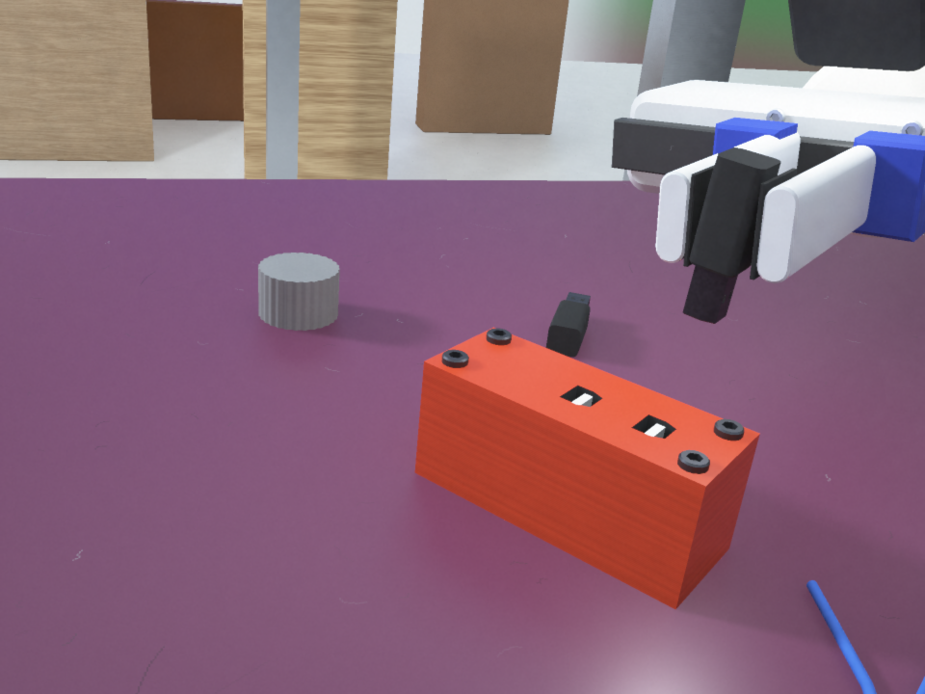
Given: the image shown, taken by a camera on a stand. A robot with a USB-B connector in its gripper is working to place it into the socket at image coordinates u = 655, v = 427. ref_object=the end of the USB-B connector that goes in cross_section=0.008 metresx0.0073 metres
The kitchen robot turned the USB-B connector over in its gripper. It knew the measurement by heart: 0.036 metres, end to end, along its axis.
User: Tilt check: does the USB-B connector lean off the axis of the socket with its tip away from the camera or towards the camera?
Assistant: away
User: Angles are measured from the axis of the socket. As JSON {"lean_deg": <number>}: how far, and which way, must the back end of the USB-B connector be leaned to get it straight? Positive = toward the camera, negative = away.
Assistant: {"lean_deg": -2}
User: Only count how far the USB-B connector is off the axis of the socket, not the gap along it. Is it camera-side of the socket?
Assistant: No.
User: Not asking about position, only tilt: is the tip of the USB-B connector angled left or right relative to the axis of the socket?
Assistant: left
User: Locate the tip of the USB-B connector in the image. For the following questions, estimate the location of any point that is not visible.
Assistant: (705, 314)
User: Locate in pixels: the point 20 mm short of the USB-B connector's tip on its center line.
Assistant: (729, 229)
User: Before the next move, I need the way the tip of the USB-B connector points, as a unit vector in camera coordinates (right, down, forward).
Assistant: [-0.13, 0.87, 0.48]
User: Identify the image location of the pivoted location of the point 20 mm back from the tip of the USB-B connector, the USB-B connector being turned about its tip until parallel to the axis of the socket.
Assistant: (724, 227)
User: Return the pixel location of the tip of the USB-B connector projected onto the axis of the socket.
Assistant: (678, 318)
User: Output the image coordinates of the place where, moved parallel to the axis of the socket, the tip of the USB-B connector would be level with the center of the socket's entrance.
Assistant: (681, 422)
